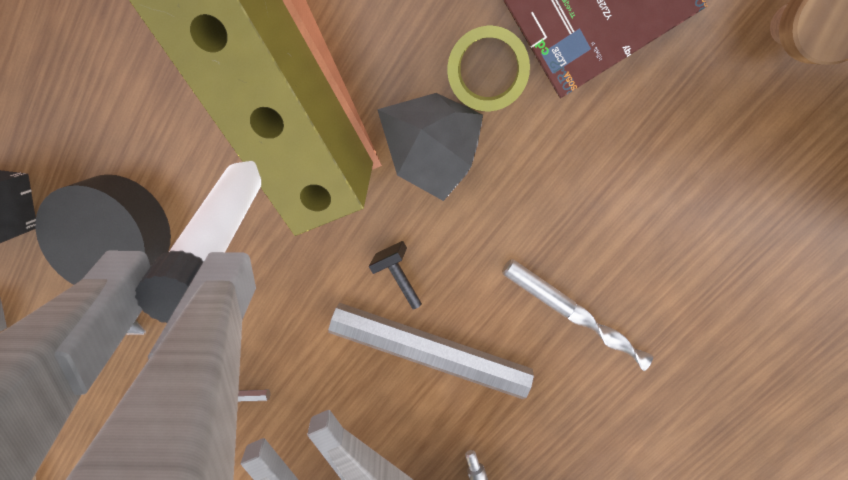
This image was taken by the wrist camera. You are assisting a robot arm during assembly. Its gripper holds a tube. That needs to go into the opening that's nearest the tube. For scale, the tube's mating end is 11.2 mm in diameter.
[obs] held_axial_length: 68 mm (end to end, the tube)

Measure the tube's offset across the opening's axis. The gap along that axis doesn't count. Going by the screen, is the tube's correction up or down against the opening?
The correction is up on the screen.
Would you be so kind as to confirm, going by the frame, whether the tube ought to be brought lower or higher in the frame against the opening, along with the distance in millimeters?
Higher, 5.1 mm
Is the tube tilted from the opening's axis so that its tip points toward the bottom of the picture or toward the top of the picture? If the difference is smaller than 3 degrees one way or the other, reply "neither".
neither
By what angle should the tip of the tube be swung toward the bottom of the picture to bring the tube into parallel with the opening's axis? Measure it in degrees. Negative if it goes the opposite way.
0
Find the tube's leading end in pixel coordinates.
[251, 164]
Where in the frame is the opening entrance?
[266, 123]
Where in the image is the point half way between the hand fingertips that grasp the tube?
[182, 270]
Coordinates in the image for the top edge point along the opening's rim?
[264, 106]
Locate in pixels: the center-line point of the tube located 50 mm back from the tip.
[196, 254]
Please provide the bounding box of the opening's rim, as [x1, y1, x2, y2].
[249, 106, 283, 138]
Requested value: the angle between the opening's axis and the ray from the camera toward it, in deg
27 degrees
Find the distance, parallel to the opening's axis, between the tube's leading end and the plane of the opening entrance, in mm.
22.9 mm
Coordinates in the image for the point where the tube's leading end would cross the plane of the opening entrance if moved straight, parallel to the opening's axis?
[269, 136]
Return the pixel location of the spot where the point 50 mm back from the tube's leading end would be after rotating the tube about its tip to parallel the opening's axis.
[195, 254]
